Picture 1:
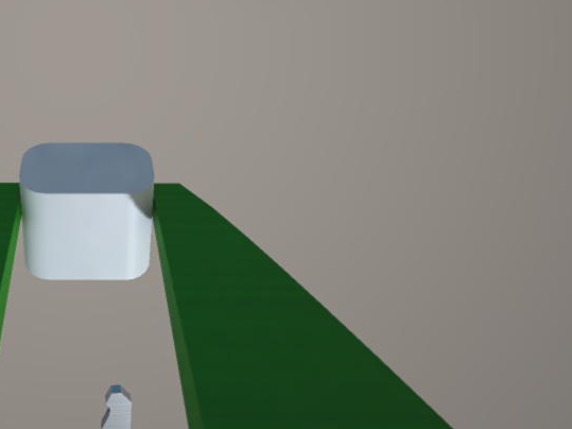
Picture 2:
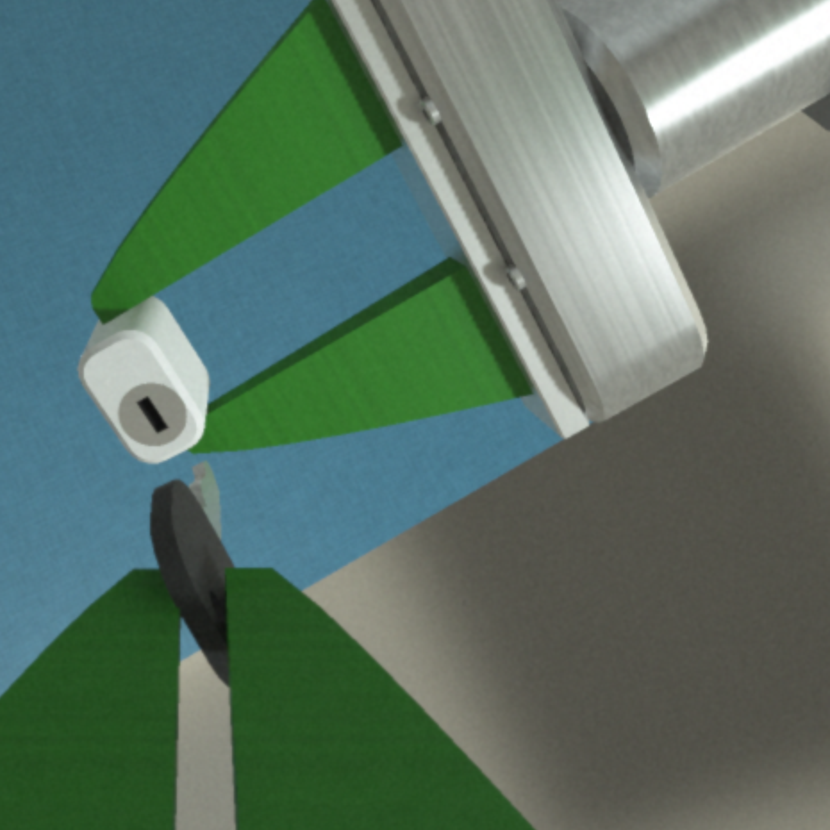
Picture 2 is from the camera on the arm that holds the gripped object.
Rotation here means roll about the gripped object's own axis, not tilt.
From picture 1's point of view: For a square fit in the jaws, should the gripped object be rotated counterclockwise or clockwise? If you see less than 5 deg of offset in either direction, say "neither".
counterclockwise

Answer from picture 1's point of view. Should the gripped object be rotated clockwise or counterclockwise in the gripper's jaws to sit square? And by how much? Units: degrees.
counterclockwise, 26 deg

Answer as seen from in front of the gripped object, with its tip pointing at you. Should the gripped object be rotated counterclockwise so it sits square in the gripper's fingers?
yes
